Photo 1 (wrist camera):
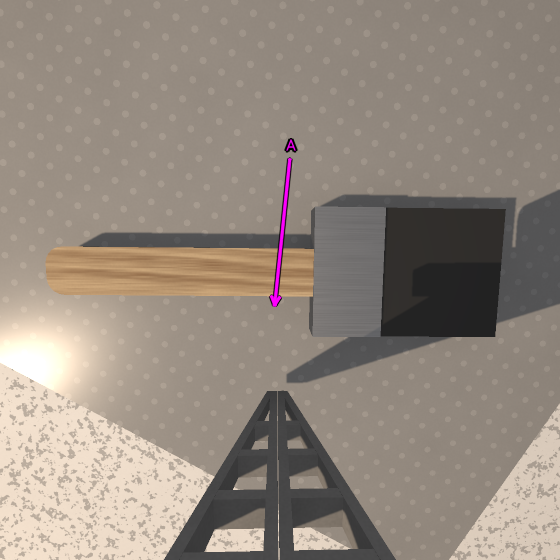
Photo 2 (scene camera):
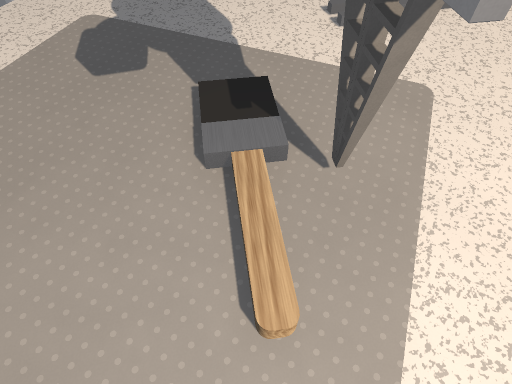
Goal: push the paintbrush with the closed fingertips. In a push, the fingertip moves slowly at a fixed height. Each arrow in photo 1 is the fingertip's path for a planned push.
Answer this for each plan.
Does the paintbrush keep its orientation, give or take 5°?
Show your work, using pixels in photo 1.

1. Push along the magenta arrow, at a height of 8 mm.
Center of mass: (319, 271)
Path: (289, 159) to (274, 304)
Looking along the push, its line passes 16 mm right of the center of mass.
Pushing on the right turns it counterclockwise.
Answer: No
